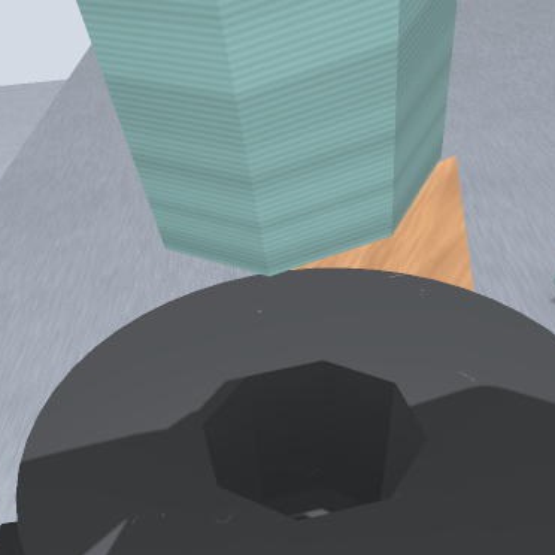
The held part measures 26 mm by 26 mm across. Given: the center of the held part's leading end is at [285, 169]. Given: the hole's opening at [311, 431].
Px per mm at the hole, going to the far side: 5.5
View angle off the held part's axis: 58°
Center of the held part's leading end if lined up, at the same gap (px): [307, 194]
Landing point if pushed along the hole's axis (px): [296, 403]
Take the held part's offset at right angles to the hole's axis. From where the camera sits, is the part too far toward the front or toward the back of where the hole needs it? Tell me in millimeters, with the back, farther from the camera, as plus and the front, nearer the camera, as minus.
+5.4 mm
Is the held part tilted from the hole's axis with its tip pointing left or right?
Right
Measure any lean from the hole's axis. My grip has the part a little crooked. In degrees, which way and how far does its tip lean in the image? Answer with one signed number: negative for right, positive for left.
-5°
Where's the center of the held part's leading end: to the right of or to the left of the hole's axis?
Left
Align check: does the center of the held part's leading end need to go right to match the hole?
Yes
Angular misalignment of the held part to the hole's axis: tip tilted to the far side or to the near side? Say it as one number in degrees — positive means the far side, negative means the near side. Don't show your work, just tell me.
10
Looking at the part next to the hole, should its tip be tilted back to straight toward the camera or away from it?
Its tip should be tilted back toward the camera.
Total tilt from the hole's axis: 11°
